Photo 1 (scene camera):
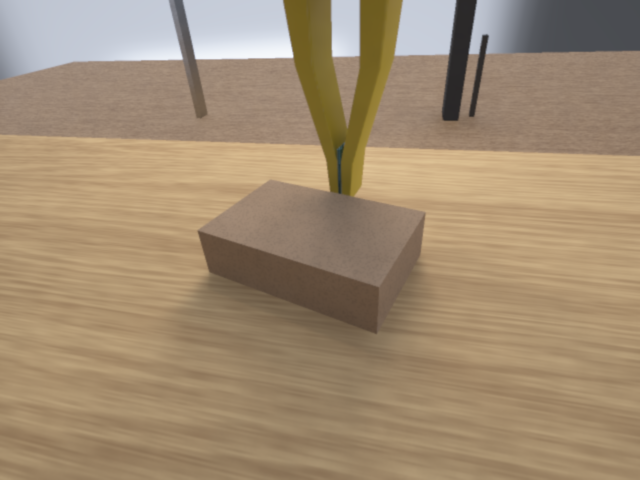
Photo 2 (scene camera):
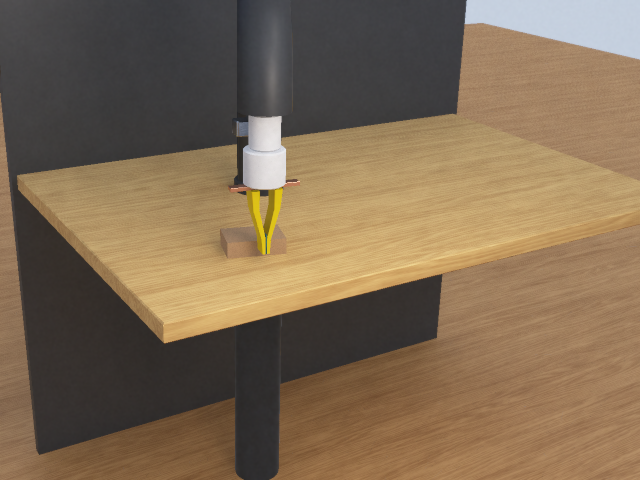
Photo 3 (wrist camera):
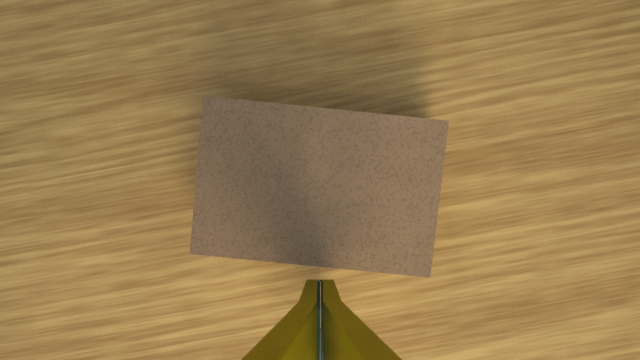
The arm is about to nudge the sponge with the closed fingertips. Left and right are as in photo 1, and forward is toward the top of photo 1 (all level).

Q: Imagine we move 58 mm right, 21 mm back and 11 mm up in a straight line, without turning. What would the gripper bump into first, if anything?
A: Nothing
